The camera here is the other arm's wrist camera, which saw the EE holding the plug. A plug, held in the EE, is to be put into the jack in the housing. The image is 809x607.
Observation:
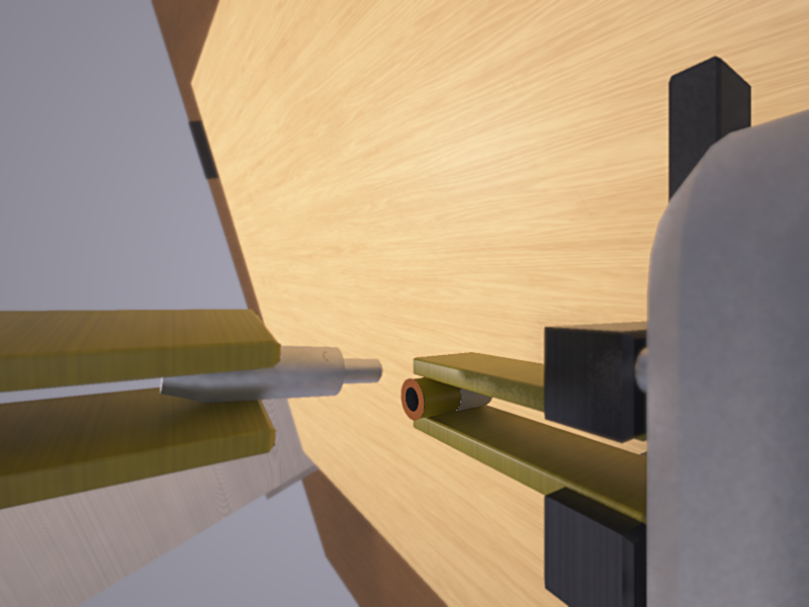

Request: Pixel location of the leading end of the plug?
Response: (378, 370)

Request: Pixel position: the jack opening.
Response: (411, 399)

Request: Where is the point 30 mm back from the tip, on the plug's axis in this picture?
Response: (237, 372)

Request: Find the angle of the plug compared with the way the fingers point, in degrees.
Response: 6 degrees

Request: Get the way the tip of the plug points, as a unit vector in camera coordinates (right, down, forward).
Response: [0.82, 0.09, 0.56]

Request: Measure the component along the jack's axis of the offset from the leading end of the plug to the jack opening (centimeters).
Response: 1.1 cm

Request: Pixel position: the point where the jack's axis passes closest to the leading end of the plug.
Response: (372, 405)

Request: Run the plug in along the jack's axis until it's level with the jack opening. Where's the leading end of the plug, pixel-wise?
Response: (418, 366)

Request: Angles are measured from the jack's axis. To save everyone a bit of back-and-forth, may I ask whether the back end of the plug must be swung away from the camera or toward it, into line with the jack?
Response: Away

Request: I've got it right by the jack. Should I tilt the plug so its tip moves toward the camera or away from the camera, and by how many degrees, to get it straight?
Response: Tip toward the camera, 3°

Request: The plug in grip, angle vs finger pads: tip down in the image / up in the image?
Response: Down

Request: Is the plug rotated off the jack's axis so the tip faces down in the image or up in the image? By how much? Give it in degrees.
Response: Down, 5 degrees

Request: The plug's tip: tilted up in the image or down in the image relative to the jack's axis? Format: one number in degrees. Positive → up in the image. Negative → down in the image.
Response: -5

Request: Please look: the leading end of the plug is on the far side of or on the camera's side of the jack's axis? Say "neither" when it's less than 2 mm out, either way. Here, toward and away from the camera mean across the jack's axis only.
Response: Camera's side

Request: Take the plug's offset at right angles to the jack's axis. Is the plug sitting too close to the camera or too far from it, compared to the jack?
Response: Too close

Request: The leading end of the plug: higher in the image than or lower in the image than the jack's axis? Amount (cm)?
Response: Higher, 0.8 cm
